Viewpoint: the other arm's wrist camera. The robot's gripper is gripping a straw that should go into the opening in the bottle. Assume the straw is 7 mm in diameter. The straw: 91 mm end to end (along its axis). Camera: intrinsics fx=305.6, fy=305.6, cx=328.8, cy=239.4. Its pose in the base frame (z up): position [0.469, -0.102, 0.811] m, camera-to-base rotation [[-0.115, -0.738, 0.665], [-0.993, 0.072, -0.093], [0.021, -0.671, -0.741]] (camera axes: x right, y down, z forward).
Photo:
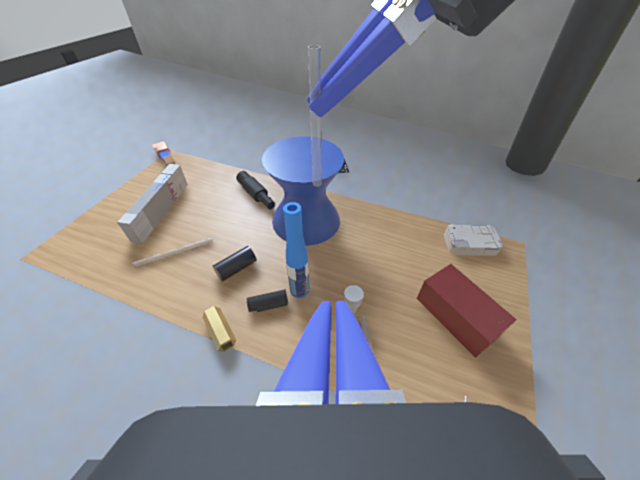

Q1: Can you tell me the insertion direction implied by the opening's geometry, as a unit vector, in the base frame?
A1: [0.00, 0.00, -1.00]
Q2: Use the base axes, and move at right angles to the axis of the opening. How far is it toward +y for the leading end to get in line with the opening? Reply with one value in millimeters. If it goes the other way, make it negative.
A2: 21
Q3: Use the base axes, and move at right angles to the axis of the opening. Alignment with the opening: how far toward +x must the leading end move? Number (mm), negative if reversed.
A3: 3
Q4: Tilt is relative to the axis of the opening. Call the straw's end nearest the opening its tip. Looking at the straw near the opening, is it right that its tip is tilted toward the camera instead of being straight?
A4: Yes
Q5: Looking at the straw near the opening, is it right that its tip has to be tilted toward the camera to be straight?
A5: No
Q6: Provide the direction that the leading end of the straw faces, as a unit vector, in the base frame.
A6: [-0.06, -0.01, -1.00]
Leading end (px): (317, 183)
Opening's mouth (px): (292, 207)
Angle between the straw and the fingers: 45°
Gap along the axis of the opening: 25 mm
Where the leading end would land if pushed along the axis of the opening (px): (317, 208)
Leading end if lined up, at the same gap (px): (289, 183)
